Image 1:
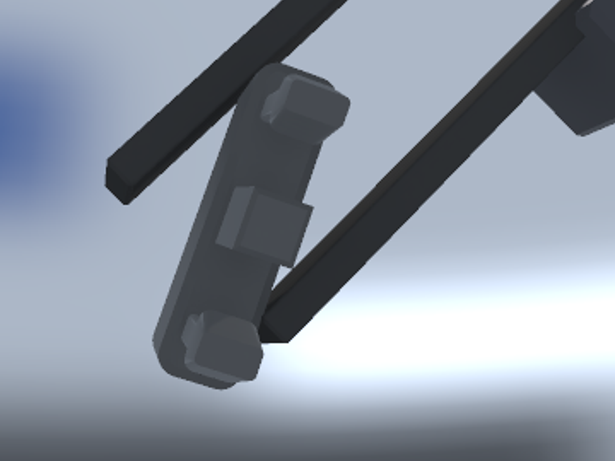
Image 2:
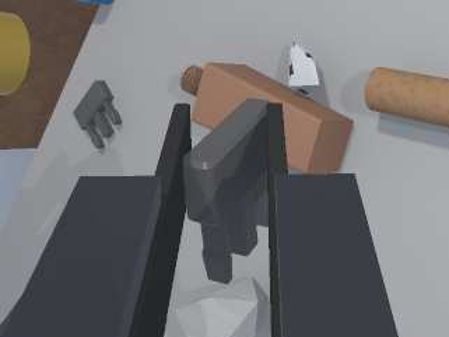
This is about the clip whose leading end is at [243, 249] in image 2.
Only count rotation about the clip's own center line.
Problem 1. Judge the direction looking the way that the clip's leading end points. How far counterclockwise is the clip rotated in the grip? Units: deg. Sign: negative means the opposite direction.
-27
